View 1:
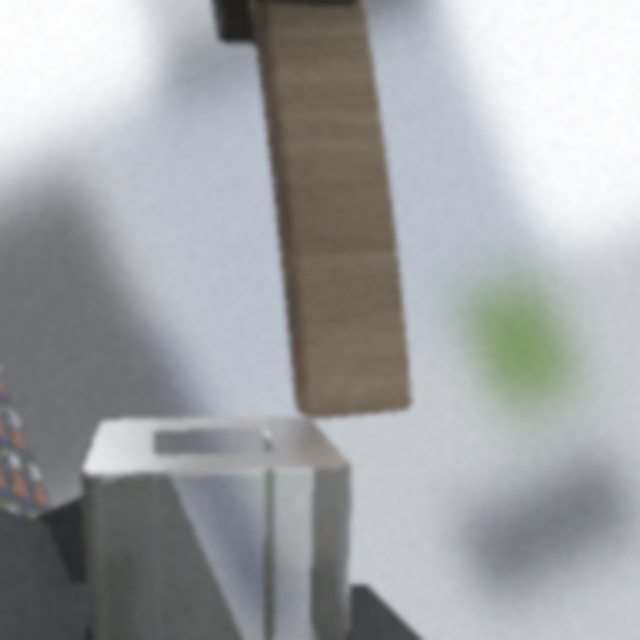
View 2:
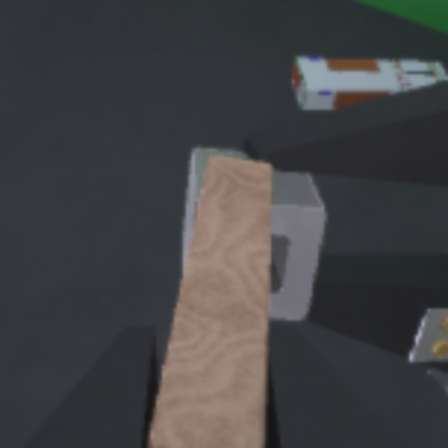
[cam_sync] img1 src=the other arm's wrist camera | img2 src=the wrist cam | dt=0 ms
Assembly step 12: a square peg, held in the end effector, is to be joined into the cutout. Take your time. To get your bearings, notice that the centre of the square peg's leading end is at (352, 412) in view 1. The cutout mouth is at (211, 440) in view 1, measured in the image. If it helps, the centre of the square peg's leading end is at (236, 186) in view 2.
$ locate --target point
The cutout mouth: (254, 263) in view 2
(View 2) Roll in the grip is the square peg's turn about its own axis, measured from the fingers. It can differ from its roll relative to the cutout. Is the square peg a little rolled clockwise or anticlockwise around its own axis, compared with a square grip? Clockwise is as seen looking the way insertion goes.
Clockwise
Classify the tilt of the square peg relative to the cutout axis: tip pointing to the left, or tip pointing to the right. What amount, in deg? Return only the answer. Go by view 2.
Right, 8°
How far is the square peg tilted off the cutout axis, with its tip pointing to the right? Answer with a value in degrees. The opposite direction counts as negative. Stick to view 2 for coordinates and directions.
8
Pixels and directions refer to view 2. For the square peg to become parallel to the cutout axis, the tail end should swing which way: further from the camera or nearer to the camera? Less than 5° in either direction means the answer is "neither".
neither
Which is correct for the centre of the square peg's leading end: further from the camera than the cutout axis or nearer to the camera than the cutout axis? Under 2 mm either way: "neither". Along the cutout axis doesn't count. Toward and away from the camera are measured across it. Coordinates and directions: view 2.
Nearer
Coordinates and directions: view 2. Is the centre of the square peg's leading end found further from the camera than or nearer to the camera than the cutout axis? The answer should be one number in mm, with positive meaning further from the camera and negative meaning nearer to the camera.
-17.9
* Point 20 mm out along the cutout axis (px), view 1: (209, 256)
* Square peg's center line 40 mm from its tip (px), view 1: (316, 85)
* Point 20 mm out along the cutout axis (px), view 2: (265, 317)
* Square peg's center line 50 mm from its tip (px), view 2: (216, 357)
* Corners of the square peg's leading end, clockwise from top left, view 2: (211, 156), (269, 165), (260, 215), (205, 207)
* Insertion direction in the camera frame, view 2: [-0.05, -0.42, 0.90]
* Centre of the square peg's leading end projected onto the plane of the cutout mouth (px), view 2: (236, 183)
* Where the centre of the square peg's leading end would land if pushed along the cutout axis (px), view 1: (351, 426)
